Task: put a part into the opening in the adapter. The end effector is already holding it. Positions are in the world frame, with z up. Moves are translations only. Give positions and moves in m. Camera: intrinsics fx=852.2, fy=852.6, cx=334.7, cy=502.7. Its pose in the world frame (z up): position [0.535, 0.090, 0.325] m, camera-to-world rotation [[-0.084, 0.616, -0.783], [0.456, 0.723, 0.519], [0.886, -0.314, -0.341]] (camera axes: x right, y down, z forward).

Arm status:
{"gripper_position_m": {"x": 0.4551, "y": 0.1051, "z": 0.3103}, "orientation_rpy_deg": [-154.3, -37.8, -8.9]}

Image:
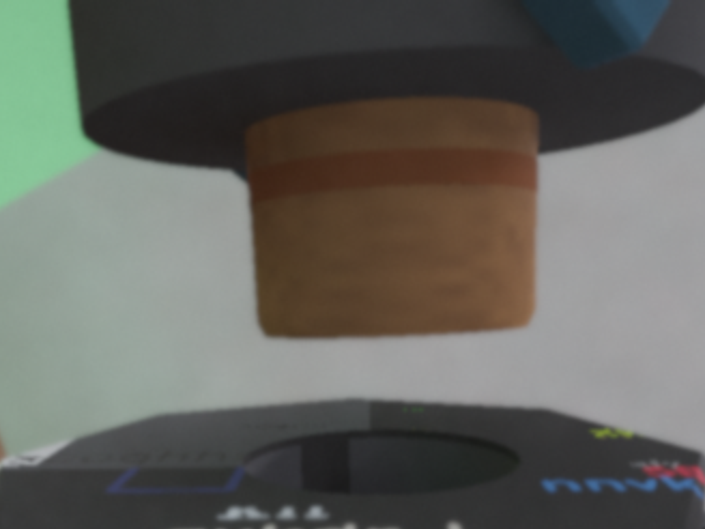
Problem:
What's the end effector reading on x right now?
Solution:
0.4551

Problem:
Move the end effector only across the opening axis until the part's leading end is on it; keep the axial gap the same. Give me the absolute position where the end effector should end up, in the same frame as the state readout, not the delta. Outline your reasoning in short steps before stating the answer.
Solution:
Now at {"x": 0.4551, "y": 0.1051, "z": 0.3103}
Move by {"x": 0.0017, "y": -0.0012, "z": -0.0010}
x: 0.4551 + 0.0017 = 0.4568
y: 0.1051 - 0.0012 = 0.1039
z: 0.3103 - 0.0010 = 0.3093
So: {"x": 0.4568, "y": 0.1039, "z": 0.3093}
